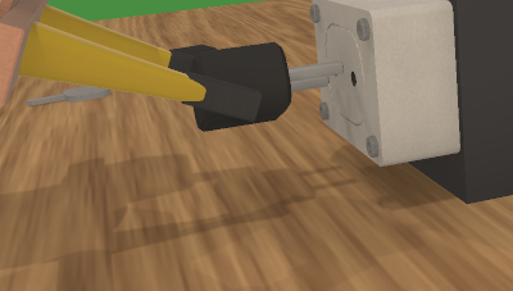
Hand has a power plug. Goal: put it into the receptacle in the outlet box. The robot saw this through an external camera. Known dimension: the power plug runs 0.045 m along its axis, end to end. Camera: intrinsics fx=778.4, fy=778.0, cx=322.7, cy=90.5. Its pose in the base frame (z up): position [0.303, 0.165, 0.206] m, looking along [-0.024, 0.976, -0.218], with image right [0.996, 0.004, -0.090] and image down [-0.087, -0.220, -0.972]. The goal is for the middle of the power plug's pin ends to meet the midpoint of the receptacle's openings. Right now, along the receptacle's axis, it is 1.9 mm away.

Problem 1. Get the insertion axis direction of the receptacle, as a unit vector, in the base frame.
[0.96, 0.29, 0.00]
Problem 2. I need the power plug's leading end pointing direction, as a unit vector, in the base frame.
[0.96, 0.29, 0.00]
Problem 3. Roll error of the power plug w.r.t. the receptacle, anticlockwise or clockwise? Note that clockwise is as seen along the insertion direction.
Anticlockwise
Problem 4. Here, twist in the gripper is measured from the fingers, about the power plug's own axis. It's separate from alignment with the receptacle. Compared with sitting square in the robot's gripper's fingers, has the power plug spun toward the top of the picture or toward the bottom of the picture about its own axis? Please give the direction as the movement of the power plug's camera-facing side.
Up
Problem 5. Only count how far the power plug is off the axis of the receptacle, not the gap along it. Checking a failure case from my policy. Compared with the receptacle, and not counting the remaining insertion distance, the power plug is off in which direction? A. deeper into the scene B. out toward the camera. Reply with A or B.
A
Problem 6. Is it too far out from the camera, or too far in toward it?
Too far out from the camera, 3.8 mm.
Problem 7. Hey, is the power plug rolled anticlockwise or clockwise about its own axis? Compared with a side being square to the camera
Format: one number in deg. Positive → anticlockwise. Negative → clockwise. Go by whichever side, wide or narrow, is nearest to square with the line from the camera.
10
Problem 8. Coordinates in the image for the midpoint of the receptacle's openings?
(344, 73)
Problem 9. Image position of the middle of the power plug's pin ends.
(334, 73)
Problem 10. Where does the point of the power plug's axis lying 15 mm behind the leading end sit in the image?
(289, 80)
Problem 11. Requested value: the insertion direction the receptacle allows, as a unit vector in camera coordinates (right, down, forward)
[0.95, -0.15, 0.26]
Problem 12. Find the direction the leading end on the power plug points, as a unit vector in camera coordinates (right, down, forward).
[0.95, -0.15, 0.26]
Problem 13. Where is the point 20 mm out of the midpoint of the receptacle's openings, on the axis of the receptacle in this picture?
(283, 82)
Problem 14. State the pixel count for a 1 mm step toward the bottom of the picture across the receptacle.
3.1
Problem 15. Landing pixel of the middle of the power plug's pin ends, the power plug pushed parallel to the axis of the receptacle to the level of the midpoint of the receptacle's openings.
(340, 72)
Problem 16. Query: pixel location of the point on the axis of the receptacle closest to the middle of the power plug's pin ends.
(338, 74)
